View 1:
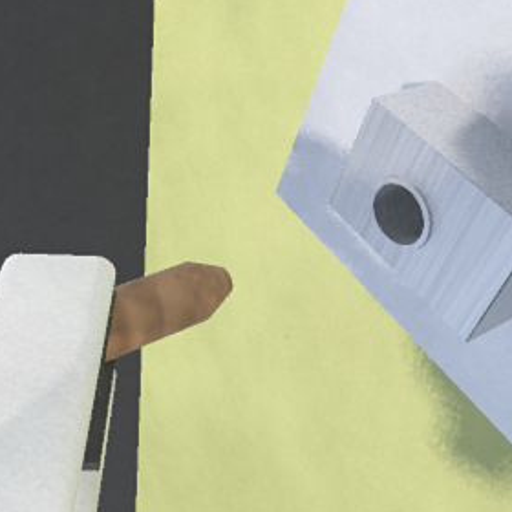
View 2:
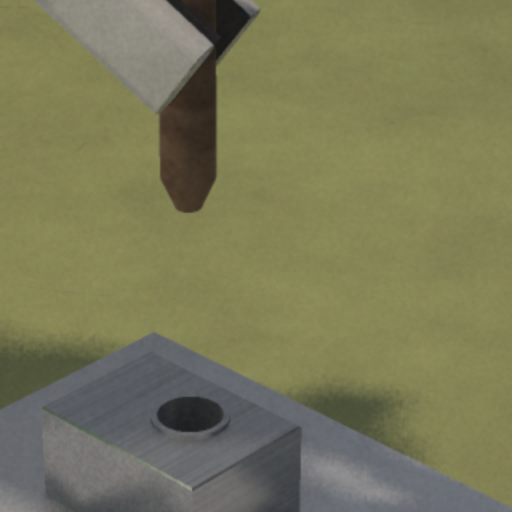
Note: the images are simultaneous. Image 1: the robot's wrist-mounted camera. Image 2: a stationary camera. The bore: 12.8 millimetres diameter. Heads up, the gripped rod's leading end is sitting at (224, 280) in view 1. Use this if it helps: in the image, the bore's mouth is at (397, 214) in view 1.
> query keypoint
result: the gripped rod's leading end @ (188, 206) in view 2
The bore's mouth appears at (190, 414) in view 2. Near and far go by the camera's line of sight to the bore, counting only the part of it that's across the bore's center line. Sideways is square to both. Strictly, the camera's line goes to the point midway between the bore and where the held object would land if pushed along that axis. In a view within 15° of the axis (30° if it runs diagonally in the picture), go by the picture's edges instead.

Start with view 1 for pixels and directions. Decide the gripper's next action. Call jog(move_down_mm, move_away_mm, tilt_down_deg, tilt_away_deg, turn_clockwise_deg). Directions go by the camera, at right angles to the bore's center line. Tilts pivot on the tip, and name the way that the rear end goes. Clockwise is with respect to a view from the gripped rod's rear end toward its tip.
jog(0.0, -0.1, 0, 0, 0)

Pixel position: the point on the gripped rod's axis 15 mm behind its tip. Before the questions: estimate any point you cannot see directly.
(150, 308)

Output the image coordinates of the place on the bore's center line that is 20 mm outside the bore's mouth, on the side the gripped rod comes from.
(325, 241)

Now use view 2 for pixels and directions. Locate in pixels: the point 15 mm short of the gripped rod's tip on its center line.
(187, 130)

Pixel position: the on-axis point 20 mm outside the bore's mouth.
(189, 323)

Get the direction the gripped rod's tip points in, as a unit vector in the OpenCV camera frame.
[0.00, 0.88, 0.48]

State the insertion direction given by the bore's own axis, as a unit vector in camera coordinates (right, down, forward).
[0.00, 0.88, 0.48]

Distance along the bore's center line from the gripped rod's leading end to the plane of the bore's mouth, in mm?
44 mm

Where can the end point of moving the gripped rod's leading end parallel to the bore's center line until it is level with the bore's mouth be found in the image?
(190, 414)

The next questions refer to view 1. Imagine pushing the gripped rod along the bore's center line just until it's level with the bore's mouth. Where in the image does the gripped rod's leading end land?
(397, 214)
